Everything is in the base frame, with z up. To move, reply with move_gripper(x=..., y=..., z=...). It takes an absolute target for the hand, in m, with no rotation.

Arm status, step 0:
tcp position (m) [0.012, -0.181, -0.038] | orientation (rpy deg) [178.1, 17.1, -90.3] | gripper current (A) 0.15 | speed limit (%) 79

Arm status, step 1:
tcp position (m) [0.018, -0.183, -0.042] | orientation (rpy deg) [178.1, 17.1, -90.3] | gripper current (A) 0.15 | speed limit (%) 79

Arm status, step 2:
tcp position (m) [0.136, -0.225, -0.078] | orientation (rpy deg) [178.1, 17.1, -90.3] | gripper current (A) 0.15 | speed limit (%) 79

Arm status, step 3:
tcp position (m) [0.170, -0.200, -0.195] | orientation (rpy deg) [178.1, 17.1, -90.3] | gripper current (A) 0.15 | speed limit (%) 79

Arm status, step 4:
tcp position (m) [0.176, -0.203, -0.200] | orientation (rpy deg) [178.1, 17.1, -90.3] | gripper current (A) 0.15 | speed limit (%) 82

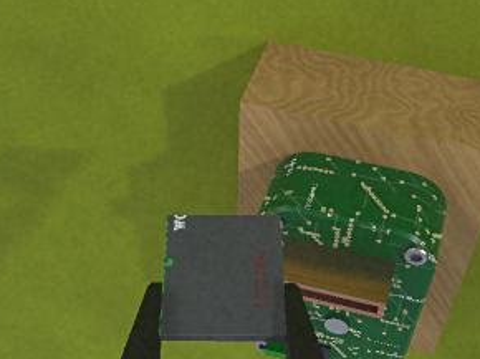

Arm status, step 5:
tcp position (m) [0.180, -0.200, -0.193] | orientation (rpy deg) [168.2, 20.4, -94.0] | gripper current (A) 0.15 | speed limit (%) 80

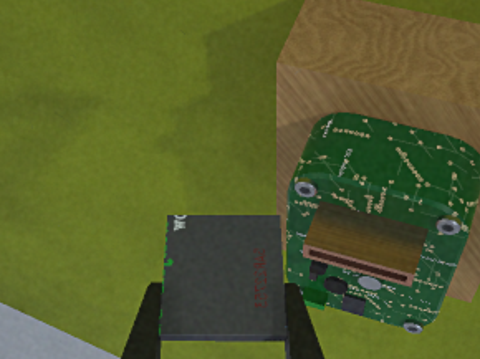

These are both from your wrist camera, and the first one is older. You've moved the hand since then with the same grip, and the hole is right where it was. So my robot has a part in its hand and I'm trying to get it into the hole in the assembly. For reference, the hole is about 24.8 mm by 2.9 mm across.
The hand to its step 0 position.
move_gripper(x=0.012, y=-0.181, z=-0.038)
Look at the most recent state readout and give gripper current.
0.15 A
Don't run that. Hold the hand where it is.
move_gripper(x=0.180, y=-0.200, z=-0.193)
